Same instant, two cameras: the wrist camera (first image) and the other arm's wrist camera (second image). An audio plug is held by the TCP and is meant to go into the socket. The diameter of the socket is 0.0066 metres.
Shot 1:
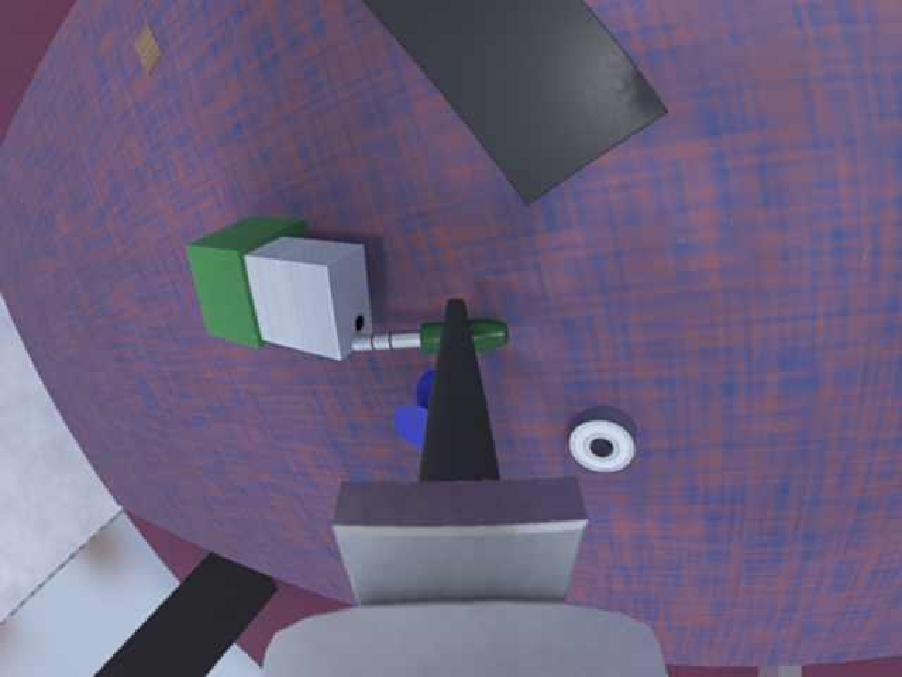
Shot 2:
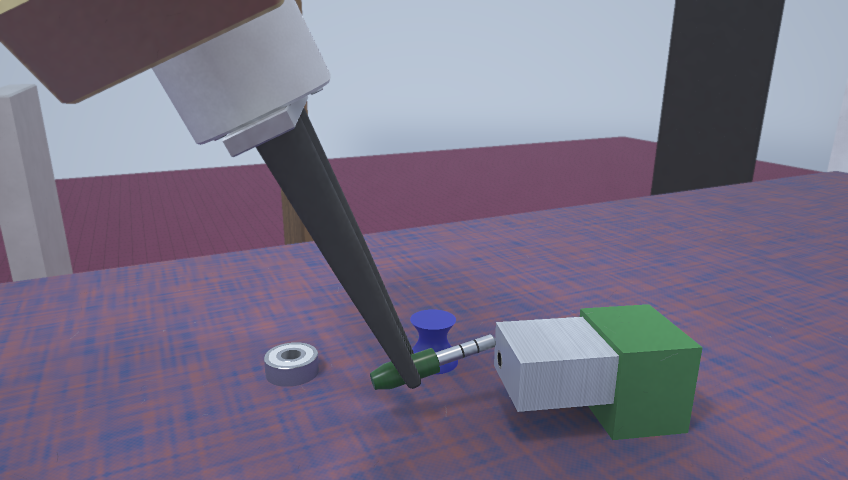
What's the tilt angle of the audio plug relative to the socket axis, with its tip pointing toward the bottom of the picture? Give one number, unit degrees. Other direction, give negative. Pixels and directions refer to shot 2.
-14

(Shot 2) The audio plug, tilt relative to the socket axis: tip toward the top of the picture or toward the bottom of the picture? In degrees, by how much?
14° up

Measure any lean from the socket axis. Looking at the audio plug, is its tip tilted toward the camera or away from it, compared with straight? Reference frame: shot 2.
away

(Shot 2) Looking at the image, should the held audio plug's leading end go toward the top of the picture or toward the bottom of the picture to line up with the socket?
down

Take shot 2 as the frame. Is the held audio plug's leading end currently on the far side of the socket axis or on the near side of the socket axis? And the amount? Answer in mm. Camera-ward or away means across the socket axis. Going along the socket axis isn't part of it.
0.5 mm to the far side

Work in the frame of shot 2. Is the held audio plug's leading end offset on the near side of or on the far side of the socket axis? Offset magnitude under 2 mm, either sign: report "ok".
ok
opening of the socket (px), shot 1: (359, 323)
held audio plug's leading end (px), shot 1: (354, 343)
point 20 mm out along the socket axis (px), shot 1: (403, 332)
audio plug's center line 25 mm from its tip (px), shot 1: (412, 339)
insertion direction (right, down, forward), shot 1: [-0.91, -0.19, 0.37]
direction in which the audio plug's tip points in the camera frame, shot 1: [-0.95, 0.06, 0.32]
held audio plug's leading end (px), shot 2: (493, 340)
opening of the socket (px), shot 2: (499, 359)
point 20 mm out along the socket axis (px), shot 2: (457, 362)
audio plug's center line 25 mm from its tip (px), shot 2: (445, 356)
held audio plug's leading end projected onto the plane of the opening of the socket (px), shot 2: (497, 340)
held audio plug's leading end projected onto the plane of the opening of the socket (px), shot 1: (350, 342)

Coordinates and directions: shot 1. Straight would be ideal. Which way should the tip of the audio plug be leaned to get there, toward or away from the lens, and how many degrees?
Away from the lens, 2°

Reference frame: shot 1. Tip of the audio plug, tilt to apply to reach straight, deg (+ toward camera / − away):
-2°
